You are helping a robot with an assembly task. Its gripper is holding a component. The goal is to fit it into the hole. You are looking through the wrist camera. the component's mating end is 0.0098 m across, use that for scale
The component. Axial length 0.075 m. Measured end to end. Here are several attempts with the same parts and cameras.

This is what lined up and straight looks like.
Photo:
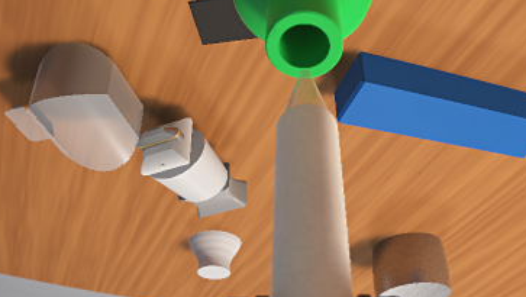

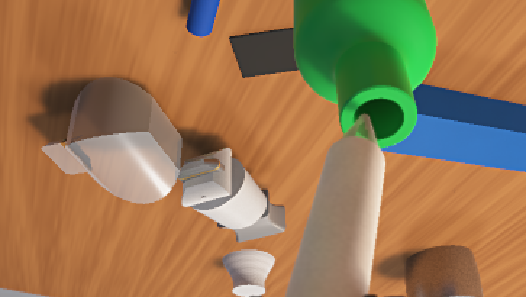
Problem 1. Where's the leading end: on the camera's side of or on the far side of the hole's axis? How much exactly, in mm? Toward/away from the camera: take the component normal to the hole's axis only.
2.8 mm to the camera's side
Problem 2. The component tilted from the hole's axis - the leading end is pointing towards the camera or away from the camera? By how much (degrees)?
12.5° away
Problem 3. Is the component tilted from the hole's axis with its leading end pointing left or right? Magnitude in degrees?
8.6° right
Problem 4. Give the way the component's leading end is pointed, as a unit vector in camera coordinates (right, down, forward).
[0.16, -0.45, 0.88]

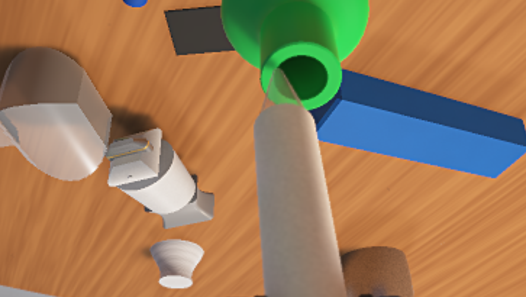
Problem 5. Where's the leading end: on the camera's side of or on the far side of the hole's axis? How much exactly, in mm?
2.9 mm to the camera's side
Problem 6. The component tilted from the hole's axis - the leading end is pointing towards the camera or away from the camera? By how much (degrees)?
0.4° towards
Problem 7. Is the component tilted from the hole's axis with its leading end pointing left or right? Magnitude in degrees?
2.7° left
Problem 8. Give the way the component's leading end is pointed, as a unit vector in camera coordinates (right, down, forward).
[-0.11, -0.61, 0.79]

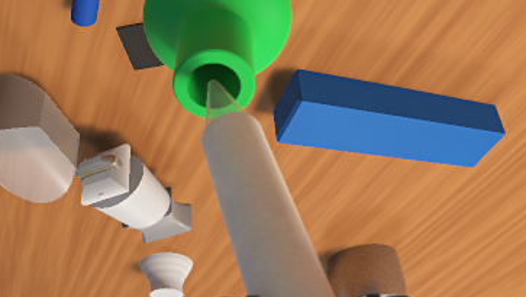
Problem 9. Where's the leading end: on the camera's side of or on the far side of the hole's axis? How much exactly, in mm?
1.5 mm to the camera's side
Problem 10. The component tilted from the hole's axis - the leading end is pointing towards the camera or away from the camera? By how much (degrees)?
1.9° away
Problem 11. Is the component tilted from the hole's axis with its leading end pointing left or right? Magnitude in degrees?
11.6° left
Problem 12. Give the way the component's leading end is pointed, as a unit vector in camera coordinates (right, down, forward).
[-0.31, -0.57, 0.76]

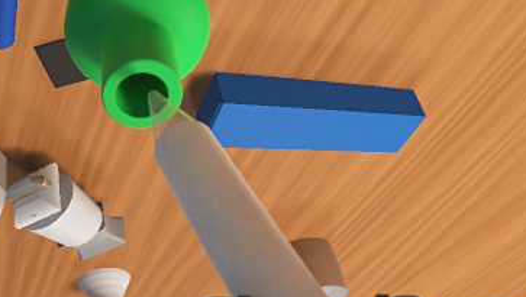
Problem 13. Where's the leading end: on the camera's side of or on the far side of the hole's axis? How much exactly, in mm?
3.5 mm to the camera's side
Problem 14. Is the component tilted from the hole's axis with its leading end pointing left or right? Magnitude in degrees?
13.8° left
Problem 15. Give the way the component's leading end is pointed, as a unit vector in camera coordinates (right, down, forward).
[-0.49, -0.53, 0.70]

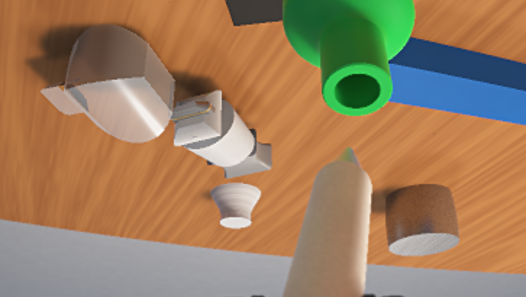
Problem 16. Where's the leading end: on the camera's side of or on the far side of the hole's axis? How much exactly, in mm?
1.3 mm to the camera's side
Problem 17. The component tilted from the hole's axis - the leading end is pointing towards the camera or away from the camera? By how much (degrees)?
25.9° away
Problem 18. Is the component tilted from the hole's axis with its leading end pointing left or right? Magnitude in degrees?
4.9° right
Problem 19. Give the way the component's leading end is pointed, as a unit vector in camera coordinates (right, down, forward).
[0.11, -0.33, 0.94]

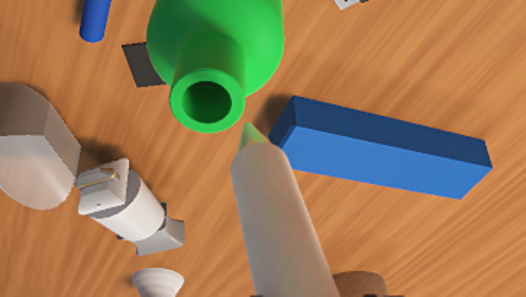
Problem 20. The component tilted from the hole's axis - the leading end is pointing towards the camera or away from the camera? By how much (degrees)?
9.7° away
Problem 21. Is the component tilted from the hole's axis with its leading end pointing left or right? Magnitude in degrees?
6.8° left
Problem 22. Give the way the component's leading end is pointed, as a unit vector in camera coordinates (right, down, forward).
[-0.21, -0.42, 0.88]

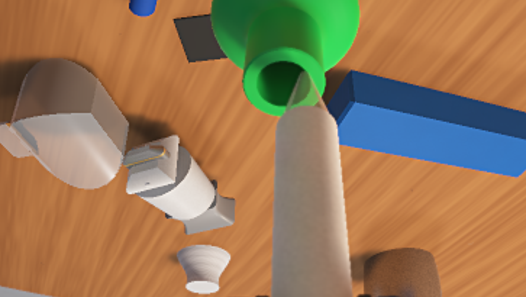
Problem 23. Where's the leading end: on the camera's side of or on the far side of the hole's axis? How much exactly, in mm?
2.2 mm to the camera's side
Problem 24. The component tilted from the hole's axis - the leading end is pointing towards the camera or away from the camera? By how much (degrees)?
0.4° away
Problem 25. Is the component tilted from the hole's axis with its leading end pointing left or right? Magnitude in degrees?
0.0°
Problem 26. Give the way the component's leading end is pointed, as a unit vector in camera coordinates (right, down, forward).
[-0.03, -0.60, 0.80]
